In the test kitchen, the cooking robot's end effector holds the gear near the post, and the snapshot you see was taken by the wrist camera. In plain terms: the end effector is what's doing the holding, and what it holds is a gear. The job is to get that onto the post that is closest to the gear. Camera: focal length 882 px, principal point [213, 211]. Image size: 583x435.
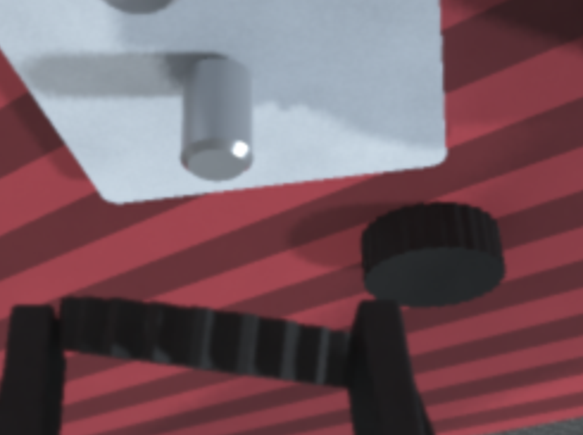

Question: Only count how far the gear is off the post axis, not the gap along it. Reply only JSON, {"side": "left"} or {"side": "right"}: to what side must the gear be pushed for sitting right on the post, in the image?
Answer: {"side": "right"}
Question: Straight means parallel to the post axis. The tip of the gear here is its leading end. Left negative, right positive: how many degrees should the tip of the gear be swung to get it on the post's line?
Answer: -7°
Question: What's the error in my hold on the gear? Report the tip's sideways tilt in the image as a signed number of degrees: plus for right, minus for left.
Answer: 7°
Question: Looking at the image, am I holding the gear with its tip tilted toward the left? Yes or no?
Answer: No
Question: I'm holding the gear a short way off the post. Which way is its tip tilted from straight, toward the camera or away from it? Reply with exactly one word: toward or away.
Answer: toward
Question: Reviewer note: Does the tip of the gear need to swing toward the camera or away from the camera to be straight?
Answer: The tip needs to swing 20° away from the camera.
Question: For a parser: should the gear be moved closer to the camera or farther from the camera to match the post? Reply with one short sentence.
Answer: It should be moved farther from the camera.
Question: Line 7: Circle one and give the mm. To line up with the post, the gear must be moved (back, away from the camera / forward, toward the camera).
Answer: Back, away from the camera, 14 mm
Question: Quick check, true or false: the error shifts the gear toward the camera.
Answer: True
